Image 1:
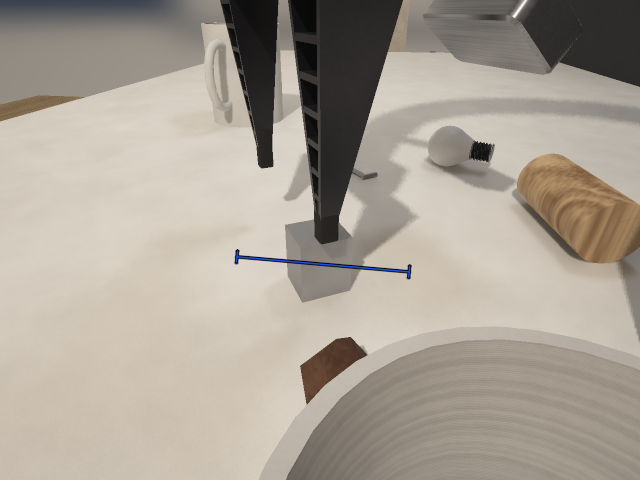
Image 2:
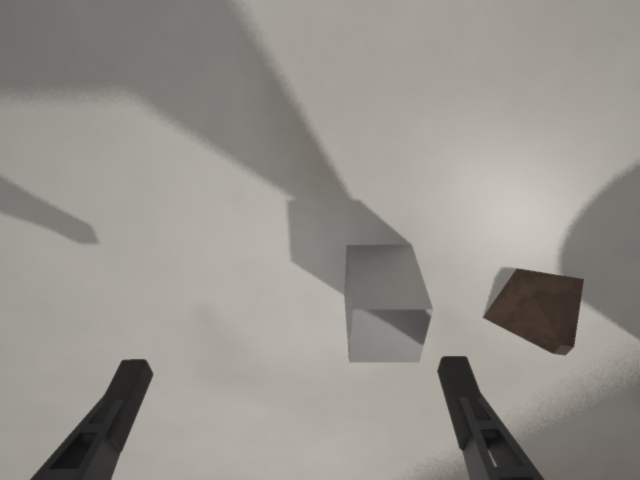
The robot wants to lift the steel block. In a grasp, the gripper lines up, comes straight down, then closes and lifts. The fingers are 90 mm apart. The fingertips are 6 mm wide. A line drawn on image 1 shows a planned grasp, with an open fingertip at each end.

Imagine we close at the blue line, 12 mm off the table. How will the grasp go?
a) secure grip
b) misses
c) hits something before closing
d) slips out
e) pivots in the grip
a

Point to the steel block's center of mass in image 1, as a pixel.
(318, 258)
